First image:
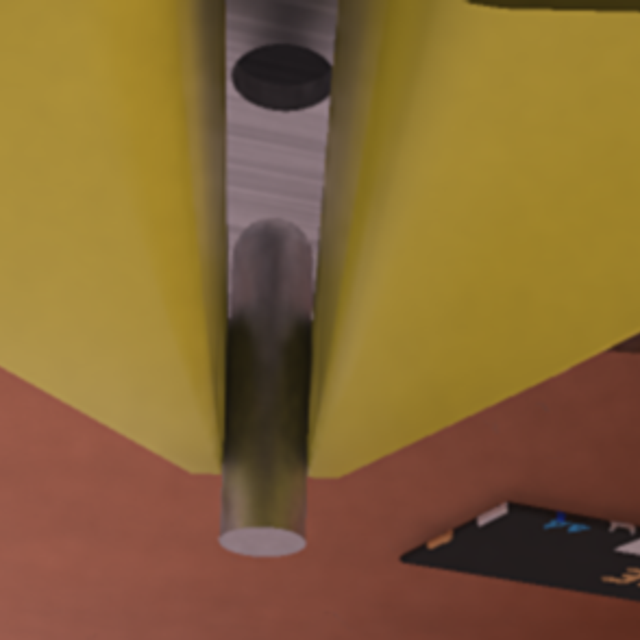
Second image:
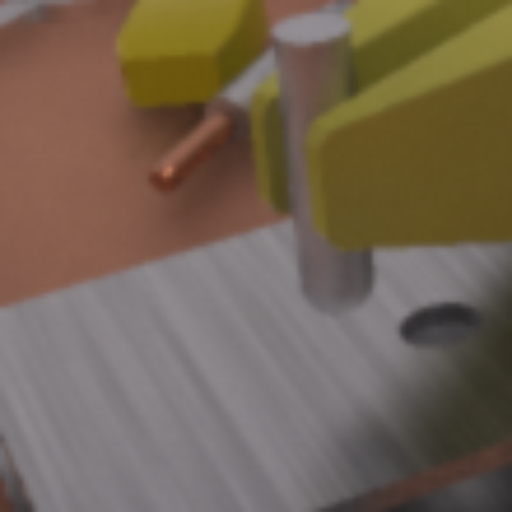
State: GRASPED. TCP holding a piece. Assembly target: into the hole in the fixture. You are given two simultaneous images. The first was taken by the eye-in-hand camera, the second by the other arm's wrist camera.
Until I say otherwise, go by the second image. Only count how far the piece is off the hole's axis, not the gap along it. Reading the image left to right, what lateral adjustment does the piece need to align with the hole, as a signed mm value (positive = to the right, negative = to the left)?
+10 mm

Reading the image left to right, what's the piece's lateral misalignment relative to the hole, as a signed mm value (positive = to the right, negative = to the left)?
-10 mm

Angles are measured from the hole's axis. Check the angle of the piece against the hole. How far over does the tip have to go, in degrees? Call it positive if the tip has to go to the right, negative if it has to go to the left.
+3°

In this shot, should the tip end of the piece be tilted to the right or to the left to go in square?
It should be tilted to the right.

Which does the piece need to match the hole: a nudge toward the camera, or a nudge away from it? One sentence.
It needs a nudge away from the camera.
